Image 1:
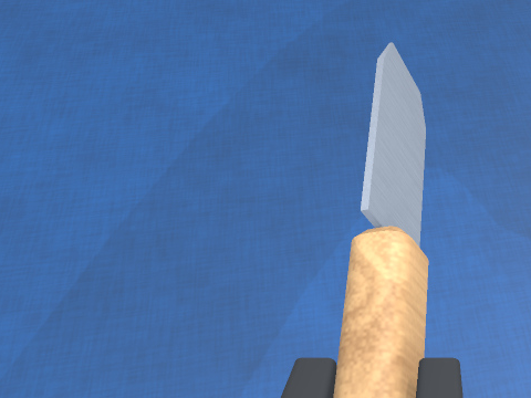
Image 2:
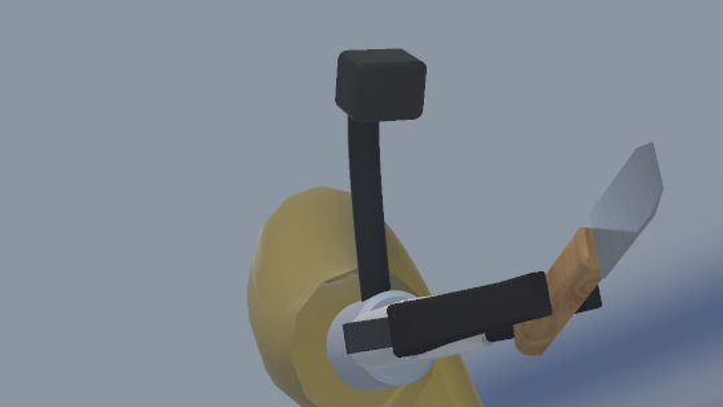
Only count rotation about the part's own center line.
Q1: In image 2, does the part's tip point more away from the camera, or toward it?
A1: Toward
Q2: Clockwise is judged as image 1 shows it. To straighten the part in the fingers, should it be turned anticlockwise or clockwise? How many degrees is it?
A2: 16.2 degrees clockwise
